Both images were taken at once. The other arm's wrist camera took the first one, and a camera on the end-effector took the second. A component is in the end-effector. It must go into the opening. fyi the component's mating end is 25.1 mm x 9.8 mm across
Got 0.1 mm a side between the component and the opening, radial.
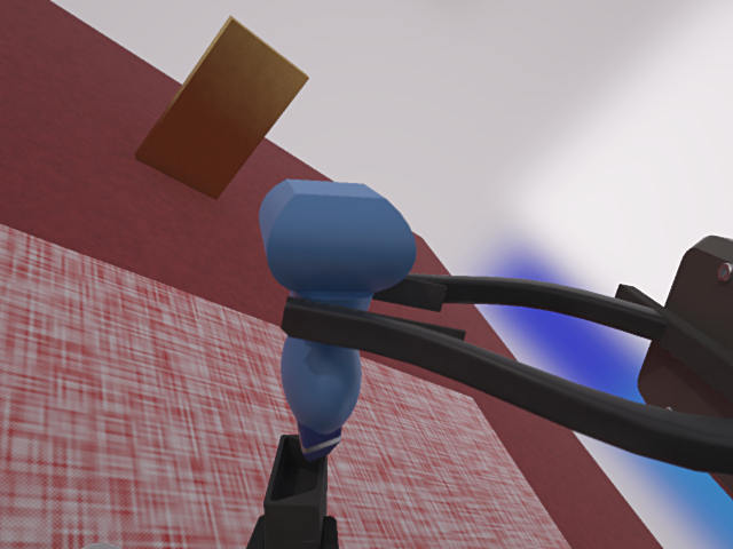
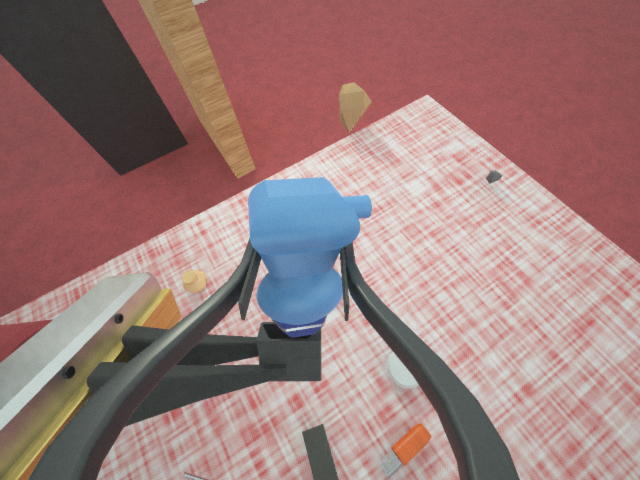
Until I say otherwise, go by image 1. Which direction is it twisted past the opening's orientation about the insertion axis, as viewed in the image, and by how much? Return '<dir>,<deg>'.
counterclockwise,13

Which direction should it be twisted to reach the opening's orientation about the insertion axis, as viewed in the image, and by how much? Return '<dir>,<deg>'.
clockwise,13

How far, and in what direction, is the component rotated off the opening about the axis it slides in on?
13 degrees counterclockwise

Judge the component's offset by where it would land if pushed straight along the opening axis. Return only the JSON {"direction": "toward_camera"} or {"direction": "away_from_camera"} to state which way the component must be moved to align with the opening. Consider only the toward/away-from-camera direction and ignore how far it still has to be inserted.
{"direction": "toward_camera"}

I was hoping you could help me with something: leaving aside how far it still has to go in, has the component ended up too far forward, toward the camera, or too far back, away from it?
back

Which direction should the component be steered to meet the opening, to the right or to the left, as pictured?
It should be steered to the left.

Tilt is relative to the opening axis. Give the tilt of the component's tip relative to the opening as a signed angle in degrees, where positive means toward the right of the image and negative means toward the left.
-3°
